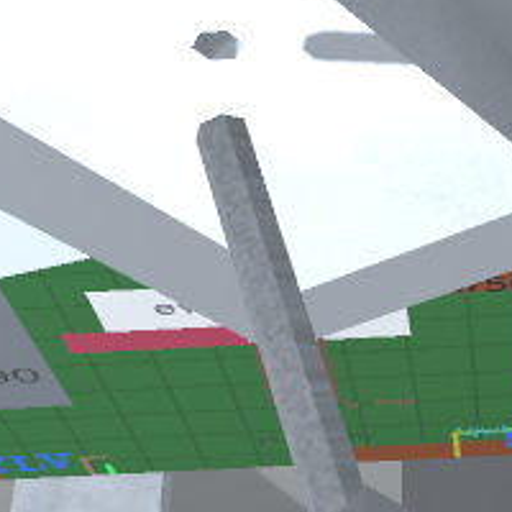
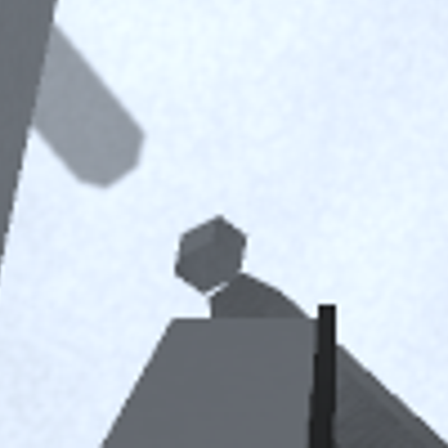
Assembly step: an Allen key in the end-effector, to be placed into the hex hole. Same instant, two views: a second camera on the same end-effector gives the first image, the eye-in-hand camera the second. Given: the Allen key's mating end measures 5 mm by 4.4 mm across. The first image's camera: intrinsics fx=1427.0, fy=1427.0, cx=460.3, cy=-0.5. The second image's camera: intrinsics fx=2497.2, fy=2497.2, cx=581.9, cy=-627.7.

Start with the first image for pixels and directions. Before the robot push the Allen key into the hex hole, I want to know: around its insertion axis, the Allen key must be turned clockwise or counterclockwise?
Clockwise
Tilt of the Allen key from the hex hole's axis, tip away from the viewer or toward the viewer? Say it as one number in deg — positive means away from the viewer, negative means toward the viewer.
-0.6
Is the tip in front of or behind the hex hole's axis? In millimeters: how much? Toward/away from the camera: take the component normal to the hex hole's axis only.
1 mm in front
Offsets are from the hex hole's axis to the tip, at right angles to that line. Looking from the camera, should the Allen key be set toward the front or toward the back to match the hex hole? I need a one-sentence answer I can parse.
It should be set toward the back.
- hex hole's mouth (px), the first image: [218, 45]
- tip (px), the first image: [219, 126]
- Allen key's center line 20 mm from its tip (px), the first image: [278, 314]
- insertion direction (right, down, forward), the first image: [-0.03, -0.78, 0.63]
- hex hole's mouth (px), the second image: [210, 254]
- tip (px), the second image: [244, 313]
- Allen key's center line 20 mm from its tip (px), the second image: [294, 367]
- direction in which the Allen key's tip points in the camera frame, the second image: [-0.26, 0.21, 0.94]
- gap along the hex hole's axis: 10 mm
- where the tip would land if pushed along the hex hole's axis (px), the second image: [197, 252]
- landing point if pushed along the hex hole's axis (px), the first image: [226, 42]
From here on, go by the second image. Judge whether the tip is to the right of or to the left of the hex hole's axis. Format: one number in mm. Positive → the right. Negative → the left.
-1
